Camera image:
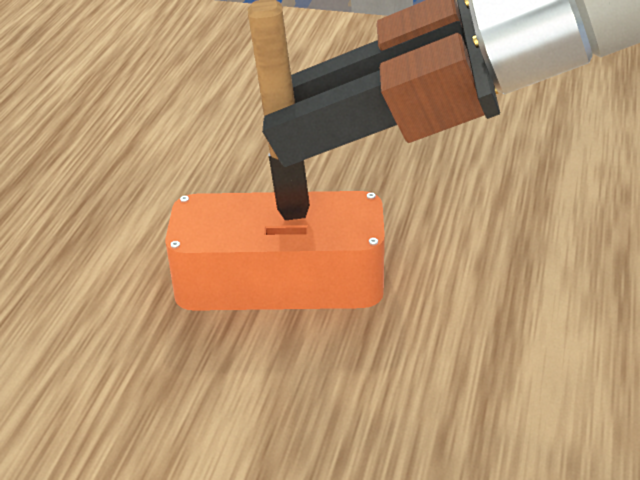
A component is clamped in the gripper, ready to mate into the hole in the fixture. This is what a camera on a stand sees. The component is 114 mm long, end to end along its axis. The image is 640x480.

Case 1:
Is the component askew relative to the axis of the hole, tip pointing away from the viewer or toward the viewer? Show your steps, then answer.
If it were straight, the component would be seen about 53° from end-on
It's seen about 51° from end-on
Its rear end leans 53 - 51 = 2° toward the viewer, so its tip points away from the viewer
Final answer: away
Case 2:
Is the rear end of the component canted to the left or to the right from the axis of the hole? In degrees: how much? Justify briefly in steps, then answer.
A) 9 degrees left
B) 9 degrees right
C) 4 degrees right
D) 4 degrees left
Tip at [295, 218]
50 mm back along its center line: [282, 133]
If it were straight, that would be at [290, 131]
The difference has a component of 7.5 px to the left
At about 2.2 px/mm, that's 7.5 / 2.2 = 3.4 mm
Its rear end leans asin(3.4 / 50) = 4° that way, so its tip points to the right
Final answer: D
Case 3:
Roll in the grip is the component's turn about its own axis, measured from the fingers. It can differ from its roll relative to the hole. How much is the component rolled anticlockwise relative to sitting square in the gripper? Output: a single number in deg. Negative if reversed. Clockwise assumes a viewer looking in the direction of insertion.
5
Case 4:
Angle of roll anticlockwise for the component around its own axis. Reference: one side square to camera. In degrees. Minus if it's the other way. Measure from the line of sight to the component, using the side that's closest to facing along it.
-2
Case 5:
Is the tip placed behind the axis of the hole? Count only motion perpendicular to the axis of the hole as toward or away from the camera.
yes
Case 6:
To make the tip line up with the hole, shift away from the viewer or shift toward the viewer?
toward
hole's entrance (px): [286, 230]
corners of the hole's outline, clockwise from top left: [266, 226], [306, 226], [306, 233], [265, 233]
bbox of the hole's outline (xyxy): [265, 226, 306, 233]
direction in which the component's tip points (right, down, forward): [0.10, 0.76, 0.65]
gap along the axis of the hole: 0.5 mm
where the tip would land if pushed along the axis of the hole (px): [295, 219]
